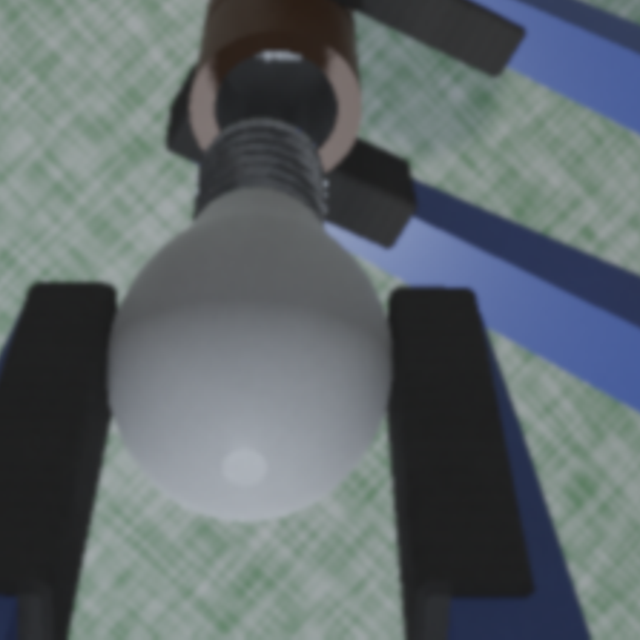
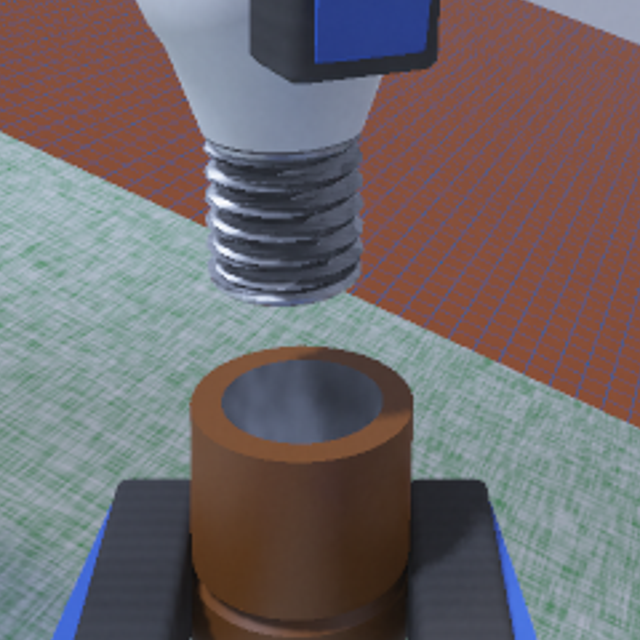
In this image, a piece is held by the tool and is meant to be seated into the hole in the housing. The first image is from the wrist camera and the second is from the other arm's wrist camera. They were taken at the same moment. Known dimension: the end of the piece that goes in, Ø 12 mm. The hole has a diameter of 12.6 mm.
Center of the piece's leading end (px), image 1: [261, 171]
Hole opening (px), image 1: [276, 109]
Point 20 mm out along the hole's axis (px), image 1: [271, 222]
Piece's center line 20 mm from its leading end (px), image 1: [253, 312]
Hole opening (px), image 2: [302, 399]
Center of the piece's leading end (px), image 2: [286, 274]
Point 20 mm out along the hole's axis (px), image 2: [305, 155]
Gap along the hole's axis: 10.2 mm
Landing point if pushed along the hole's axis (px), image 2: [285, 395]
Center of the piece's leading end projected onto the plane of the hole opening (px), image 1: [265, 118]
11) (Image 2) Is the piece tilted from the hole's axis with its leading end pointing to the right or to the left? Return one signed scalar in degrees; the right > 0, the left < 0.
+2
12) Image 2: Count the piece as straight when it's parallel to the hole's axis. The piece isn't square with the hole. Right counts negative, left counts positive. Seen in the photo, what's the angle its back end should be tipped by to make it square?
-2°
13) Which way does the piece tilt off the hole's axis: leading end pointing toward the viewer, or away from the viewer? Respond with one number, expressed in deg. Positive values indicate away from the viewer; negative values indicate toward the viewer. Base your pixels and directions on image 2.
+1
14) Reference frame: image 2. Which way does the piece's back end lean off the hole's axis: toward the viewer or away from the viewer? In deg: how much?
1° toward
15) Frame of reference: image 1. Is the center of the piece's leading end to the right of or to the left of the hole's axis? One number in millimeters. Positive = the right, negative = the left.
-1.1
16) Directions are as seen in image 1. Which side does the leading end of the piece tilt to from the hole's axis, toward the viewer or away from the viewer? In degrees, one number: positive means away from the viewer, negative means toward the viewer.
-2
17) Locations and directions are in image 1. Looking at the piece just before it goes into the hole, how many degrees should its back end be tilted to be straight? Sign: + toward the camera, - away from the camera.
+2°
